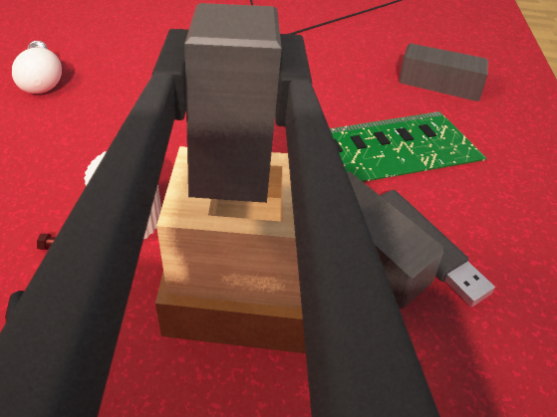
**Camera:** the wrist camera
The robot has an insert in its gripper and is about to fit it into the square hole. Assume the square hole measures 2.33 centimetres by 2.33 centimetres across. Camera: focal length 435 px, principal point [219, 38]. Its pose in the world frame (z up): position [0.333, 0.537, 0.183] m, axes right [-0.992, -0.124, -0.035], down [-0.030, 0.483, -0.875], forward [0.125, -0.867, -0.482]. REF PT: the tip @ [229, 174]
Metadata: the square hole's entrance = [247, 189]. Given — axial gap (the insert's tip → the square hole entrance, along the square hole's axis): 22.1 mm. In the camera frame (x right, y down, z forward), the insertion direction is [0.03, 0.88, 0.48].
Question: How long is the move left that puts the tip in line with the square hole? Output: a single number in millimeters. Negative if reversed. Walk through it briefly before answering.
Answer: Tip at [229, 174], square hole at [247, 189]
Gap along the axis ≈ 22.1 mm
Pushed straight in, it lands at [231, 225]
Its miss has a component of 16.9 px left
Scale that way ≈ 3.1 px/mm
Offset = 16.9 / 3.1 = 5.5 mm
Answer: -5.5
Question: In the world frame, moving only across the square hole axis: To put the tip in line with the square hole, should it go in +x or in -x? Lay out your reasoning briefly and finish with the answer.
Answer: Move right ≈ 5.4 mm, along [-1.00, -0.10, 0.00]
Move away from the camera ≈ 14.3 mm, along [0.10, -1.00, 0.00]
x: 5.4 × -1.0 + 14.3 × 0.1 = -4.0 mm
Answer: -x
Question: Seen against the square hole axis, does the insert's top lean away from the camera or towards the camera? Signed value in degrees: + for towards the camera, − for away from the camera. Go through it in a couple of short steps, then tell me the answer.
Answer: If it were straight, the insert would be seen about 44° from end-on
It's seen about 45° from end-on
Its top leans 45 - 44 = 1° away from the camera, so its tip points towards the camera
Answer: -1
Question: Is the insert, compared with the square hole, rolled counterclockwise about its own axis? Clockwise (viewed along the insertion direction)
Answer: yes
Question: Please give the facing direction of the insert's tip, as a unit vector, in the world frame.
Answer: [0.05, 0.02, -1.00]
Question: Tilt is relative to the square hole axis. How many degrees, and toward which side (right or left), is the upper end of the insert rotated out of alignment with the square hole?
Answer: 3° to the right
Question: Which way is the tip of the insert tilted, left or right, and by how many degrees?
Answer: Left, 3 degrees
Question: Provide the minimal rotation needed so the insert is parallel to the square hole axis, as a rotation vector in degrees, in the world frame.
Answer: [-1, 3, 0]
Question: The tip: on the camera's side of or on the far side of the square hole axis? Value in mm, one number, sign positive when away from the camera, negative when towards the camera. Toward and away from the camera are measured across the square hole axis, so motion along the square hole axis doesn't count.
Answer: -14.3
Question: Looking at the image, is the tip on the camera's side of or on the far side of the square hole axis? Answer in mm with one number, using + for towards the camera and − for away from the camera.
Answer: 14.3
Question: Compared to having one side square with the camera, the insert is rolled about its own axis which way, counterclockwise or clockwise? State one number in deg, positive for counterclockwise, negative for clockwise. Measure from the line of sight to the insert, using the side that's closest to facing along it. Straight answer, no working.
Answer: -2
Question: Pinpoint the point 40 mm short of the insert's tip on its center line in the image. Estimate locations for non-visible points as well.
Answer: [233, 52]
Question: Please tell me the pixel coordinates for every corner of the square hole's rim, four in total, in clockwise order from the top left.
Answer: [217, 161], [282, 166], [282, 221], [208, 215]
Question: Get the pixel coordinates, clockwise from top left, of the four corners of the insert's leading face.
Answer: [201, 149], [261, 153], [262, 202], [193, 197]
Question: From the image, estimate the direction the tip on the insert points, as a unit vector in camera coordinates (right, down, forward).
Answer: [-0.02, 0.88, 0.47]
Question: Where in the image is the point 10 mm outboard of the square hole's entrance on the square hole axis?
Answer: [247, 167]
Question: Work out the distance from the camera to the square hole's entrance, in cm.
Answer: 15.6 cm
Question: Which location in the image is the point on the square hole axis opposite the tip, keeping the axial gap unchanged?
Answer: [247, 139]
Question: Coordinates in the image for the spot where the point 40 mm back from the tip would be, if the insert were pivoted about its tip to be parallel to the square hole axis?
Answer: [225, 53]
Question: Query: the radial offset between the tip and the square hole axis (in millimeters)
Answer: 15.3 mm
